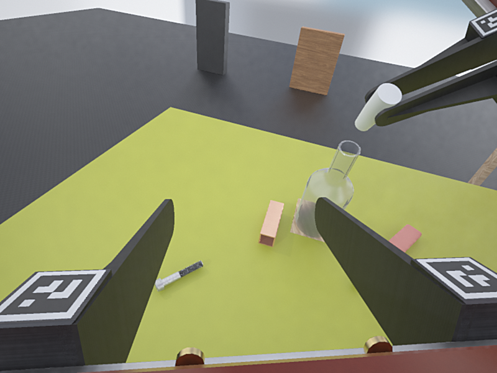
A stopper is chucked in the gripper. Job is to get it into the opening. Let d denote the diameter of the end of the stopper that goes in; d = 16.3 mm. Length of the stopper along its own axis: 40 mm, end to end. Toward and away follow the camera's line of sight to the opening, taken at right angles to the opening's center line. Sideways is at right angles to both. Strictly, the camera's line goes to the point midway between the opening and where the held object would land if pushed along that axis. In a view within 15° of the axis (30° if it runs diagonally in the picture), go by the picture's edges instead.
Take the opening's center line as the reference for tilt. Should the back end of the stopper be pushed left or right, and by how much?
Left, 10.2°

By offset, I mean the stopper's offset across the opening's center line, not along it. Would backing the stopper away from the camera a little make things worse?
Yes

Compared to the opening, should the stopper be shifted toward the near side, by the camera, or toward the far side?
Toward the near side, 4.3 mm.

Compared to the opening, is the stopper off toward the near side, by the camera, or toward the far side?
Toward the far side, 4.3 mm.

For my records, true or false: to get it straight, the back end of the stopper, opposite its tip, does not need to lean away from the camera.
False
